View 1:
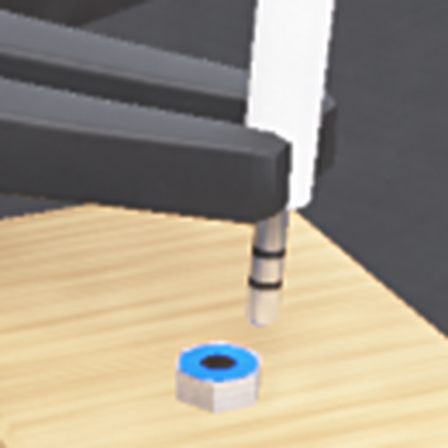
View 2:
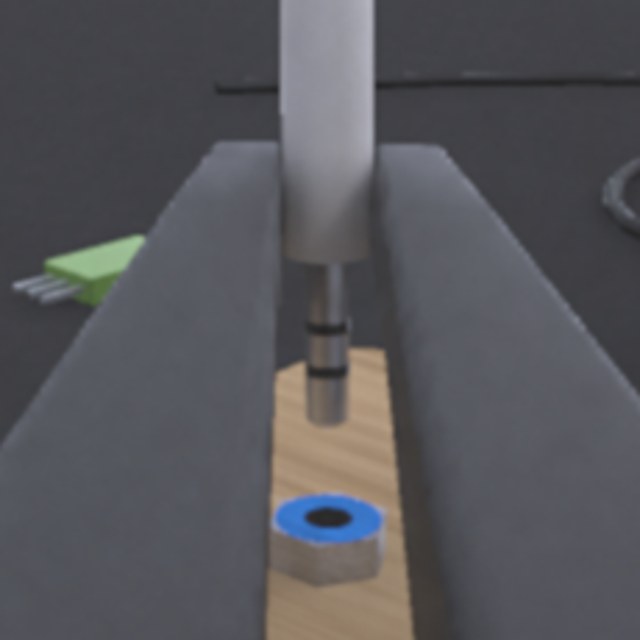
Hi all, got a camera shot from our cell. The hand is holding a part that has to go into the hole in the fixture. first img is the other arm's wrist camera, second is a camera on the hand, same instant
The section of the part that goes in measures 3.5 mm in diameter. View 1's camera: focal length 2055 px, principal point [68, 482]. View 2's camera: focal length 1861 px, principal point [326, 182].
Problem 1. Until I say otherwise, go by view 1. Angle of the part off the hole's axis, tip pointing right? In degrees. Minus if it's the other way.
-4

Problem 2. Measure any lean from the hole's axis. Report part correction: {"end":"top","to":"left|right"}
{"end":"top","to":"left"}

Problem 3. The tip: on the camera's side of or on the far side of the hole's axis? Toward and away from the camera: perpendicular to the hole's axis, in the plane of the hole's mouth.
camera's side
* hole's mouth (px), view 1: [218, 362]
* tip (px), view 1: [260, 320]
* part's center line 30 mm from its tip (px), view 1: [291, 39]
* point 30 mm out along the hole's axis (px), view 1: [225, 90]
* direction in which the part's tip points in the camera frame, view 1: [-0.05, 0.85, 0.53]
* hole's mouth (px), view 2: [328, 518]
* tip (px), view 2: [327, 423]
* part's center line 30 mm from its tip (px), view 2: [327, 47]
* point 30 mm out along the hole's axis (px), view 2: [338, 143]
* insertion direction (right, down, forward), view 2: [-0.02, 0.96, 0.27]
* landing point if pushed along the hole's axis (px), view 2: [325, 492]
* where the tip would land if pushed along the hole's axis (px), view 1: [259, 371]

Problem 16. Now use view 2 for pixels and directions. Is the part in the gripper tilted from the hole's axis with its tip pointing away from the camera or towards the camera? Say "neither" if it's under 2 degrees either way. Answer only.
towards

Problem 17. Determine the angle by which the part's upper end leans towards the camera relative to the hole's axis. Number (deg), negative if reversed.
-3
